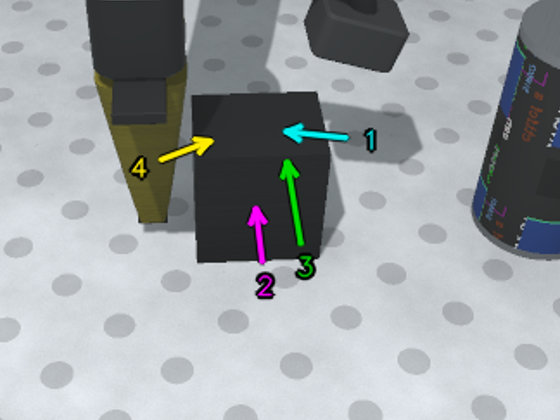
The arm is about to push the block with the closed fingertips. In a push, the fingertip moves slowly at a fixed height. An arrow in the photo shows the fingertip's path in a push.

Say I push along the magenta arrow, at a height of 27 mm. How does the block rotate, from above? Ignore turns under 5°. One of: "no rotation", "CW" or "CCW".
no rotation
